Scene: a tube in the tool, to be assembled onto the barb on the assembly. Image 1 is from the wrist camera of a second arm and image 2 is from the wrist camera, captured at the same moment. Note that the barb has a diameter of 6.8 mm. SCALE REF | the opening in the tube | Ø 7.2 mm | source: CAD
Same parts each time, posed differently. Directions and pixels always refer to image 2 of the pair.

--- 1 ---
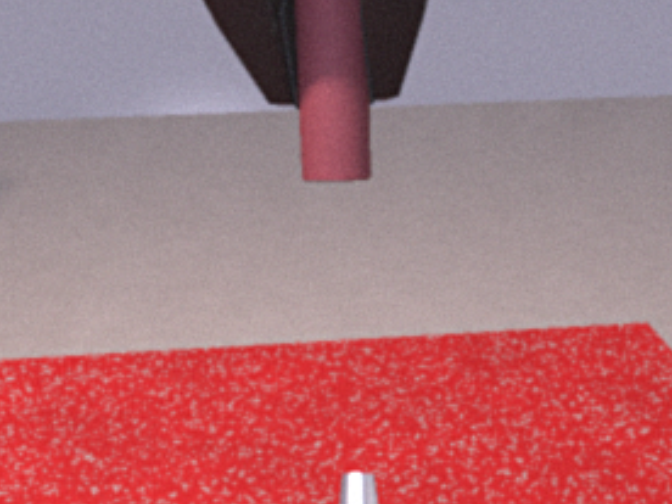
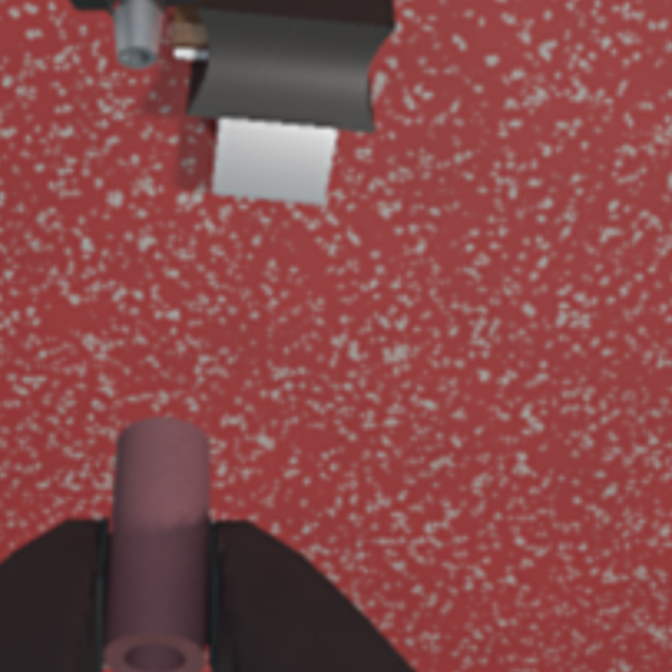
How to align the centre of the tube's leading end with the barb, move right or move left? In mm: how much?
4.1 mm left
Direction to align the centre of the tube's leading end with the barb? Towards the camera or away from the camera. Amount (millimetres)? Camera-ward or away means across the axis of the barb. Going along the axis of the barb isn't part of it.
8.3 mm towards
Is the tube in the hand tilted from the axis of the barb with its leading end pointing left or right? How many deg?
2° right

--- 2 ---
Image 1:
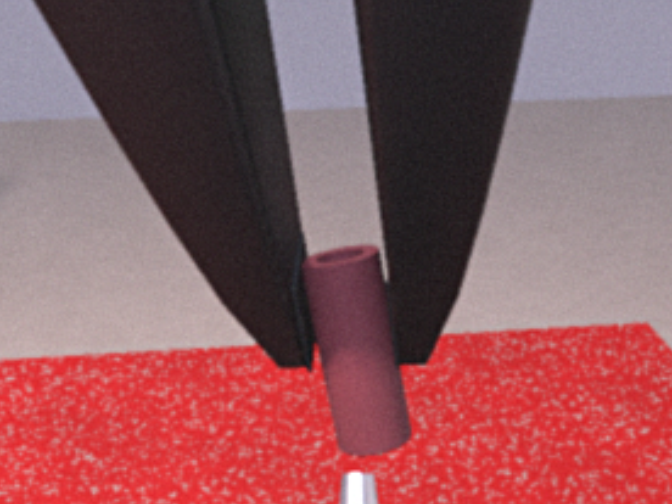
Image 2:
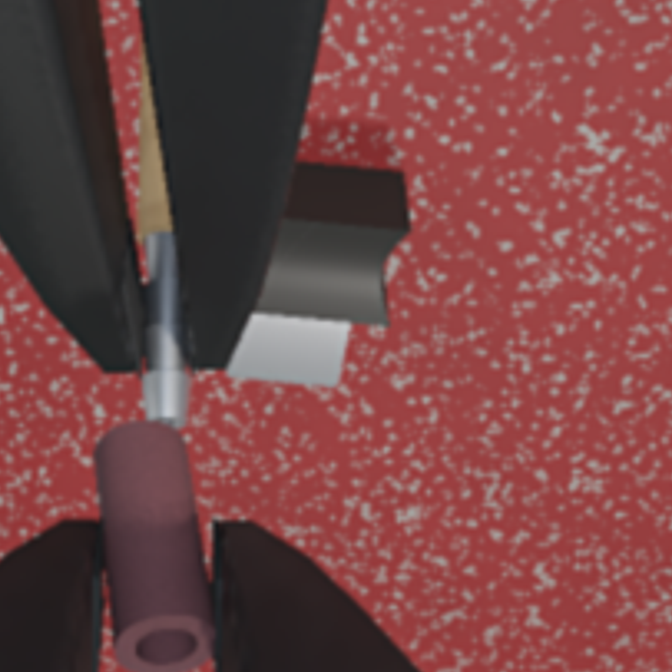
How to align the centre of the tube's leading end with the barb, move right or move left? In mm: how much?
3.4 mm right
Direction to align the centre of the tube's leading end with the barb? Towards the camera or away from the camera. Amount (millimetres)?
4.5 mm away
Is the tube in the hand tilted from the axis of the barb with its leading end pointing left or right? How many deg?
7° left

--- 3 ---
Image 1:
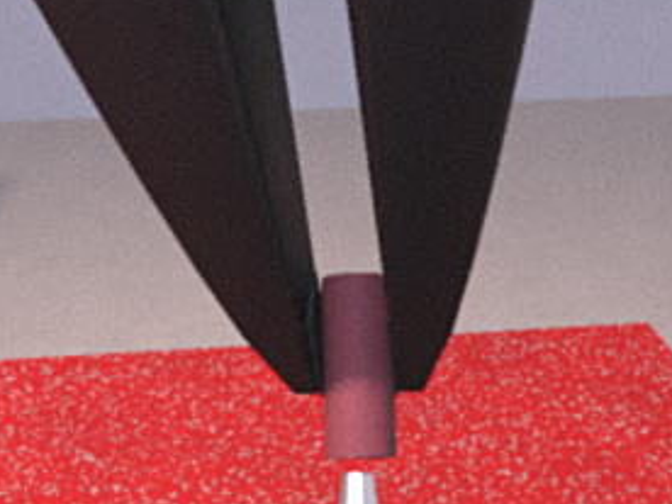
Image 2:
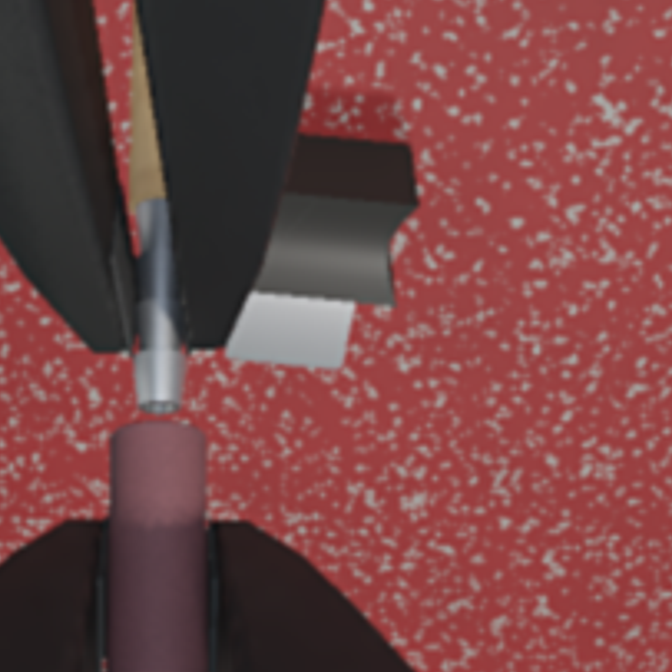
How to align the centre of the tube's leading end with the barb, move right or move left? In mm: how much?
0.1 mm right
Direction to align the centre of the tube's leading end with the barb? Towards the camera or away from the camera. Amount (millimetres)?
3.4 mm towards
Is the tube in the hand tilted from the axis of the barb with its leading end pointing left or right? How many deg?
0°

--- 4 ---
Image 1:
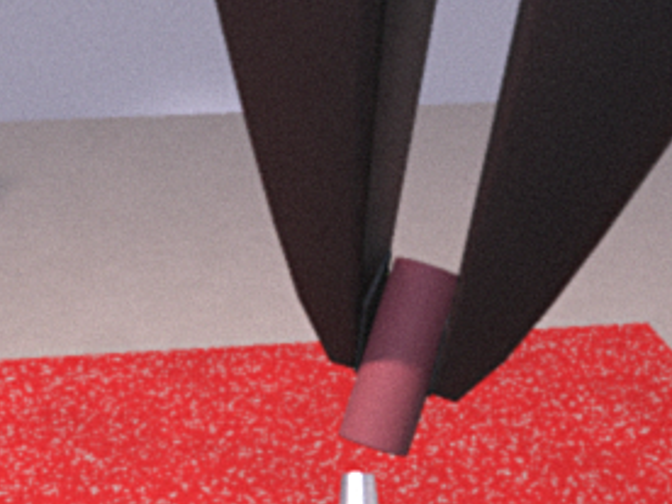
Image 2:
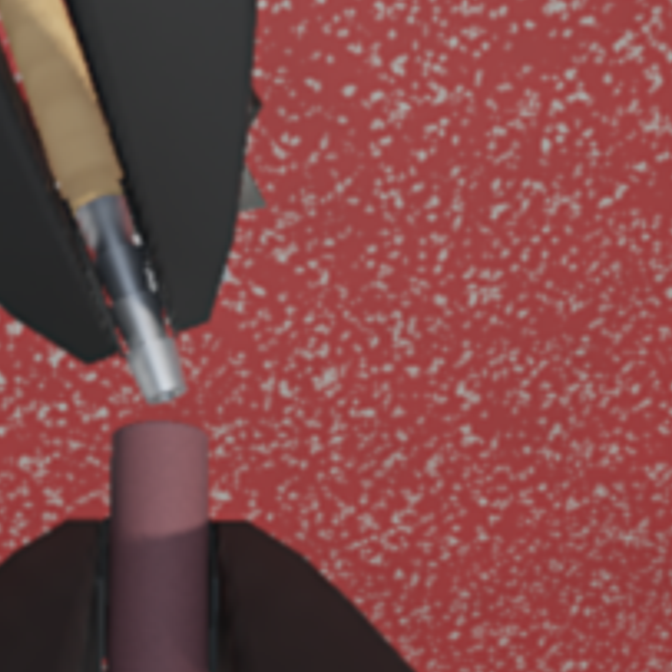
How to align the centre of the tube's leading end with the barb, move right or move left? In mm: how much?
2.5 mm right
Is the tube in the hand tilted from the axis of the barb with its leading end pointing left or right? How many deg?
19° right
